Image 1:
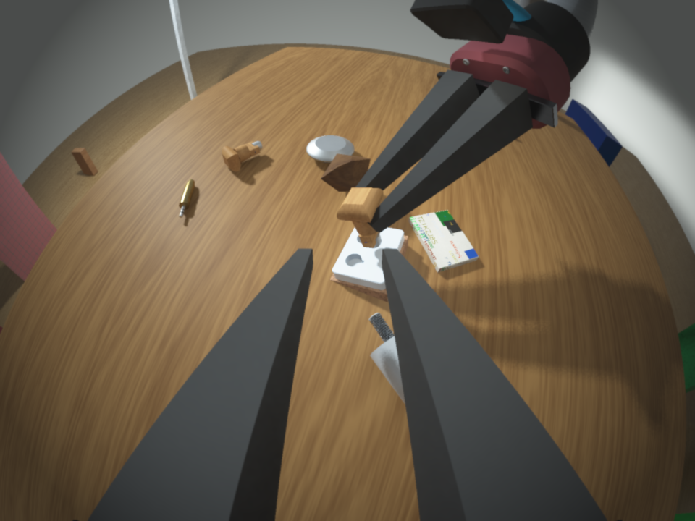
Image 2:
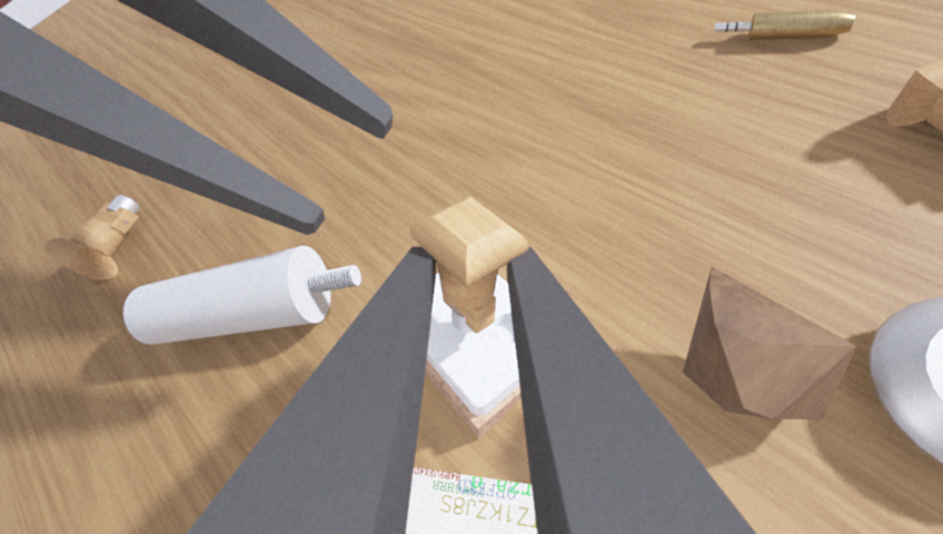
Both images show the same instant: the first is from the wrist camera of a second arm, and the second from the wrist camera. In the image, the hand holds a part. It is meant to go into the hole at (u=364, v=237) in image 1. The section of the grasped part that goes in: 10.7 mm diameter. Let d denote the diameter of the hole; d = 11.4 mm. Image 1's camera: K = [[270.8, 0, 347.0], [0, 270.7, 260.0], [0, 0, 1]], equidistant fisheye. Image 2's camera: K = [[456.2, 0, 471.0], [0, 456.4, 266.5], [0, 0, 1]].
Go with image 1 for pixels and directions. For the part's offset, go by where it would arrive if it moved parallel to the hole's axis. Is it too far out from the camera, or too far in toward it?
Too far in toward the camera, 12.4 mm.

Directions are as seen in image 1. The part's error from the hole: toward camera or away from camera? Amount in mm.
Toward camera, 12.4 mm.

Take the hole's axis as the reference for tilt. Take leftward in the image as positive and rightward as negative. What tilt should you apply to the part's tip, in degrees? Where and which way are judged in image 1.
6.6°

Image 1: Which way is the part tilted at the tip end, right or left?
Right

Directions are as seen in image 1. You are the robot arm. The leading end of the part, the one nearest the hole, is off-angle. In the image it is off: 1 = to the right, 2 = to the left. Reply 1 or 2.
1

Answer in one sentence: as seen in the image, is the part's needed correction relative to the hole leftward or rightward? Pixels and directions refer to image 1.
Its needed correction is leftward.

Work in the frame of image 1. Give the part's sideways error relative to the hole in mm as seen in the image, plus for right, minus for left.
+6.1 mm

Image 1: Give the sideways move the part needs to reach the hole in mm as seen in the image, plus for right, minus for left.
-6.1 mm
